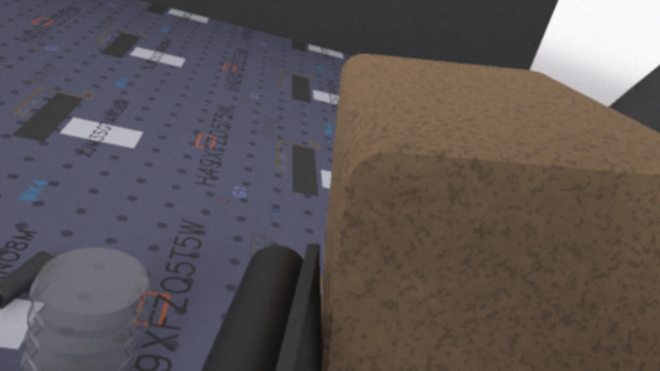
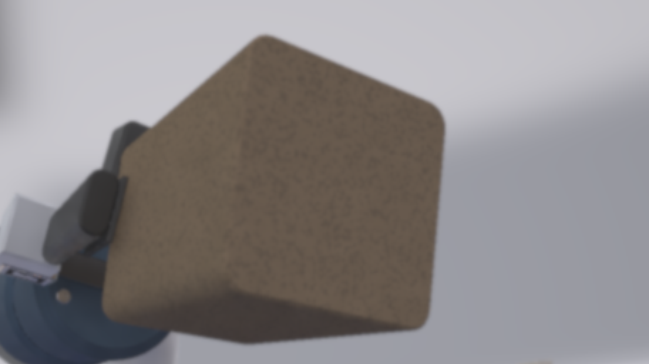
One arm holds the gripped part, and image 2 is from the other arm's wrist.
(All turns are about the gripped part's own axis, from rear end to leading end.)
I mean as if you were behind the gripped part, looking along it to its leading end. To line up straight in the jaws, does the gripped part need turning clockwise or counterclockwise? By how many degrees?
6° counterclockwise
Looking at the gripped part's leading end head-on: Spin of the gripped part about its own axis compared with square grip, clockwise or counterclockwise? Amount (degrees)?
6° counterclockwise
